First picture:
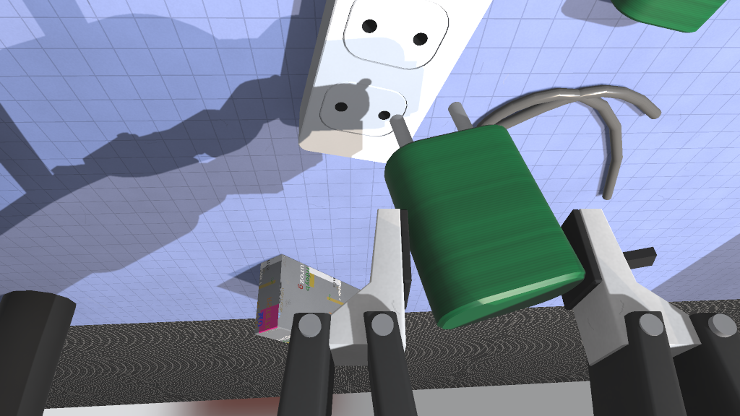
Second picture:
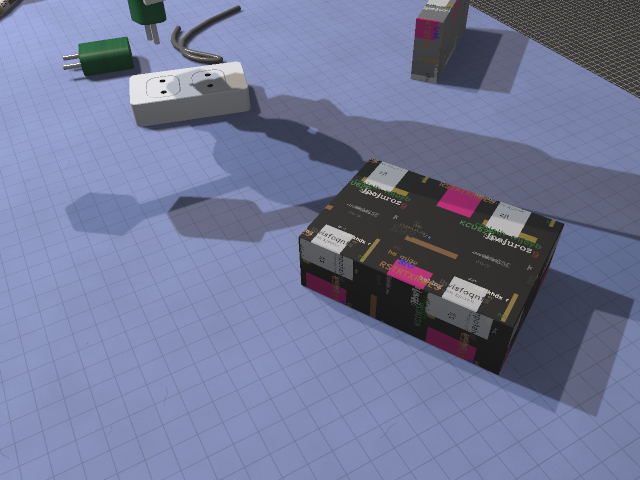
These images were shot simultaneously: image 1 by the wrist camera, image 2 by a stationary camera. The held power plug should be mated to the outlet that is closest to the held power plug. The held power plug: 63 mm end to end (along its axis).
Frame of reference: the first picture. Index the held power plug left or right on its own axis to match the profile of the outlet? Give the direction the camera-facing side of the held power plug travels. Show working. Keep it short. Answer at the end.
Across its tip, its midline runs from (389, 119) to (460, 104)
Matched to the outlet, that would run from (391, 111) to (456, 112)
So it's rolled about 18° left
Answer: Right

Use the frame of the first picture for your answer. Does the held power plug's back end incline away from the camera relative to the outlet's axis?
Yes

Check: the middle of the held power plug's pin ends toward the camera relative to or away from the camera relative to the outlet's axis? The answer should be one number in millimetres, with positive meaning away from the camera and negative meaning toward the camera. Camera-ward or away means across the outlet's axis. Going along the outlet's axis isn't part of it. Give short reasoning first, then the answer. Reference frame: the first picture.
The first picture: tip at (425, 111), outlet at (395, 32)
The second picture: tip at (153, 42), outlet at (163, 86)
Let g be the gap along the axis, d the offset away from the first picture's camera, and s the offset to the right in the first picture
s ≈ 5.6 mm
In the first picture it looks 23.9 mm out along the axis: 0.58 g + 0.81 d - 0.02 s = 23.9
In the second picture it looks 35.4 mm out along the axis: 0.88 g + 0.21 d + 0.43 s = 35.4
Solving: g = 36.7 mm, d = 3.4 mm
Answer: 3.4

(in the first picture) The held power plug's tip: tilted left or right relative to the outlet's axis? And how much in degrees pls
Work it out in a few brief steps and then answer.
Tip at (425, 111)
50 mm back along its center line: (490, 257)
If it were straight, that would be at (450, 258)
The difference has a component of 41.7 px right
At about 4.08 px/mm, that's 41.7 / 4.08 = 10.2 mm
Its back end leans asin(10.2 / 50) = 12° that way, so its tip points left
Answer: Left, 12°

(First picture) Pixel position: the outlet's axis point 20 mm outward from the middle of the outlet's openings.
(400, 71)

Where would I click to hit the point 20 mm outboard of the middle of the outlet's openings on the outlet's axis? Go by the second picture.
(158, 64)

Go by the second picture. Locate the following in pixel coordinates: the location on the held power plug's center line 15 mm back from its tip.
(149, 22)

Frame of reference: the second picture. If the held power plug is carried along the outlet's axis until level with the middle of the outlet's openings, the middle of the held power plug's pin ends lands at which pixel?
(162, 82)

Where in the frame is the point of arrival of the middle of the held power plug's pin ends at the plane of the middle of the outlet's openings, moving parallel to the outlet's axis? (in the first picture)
(412, 37)
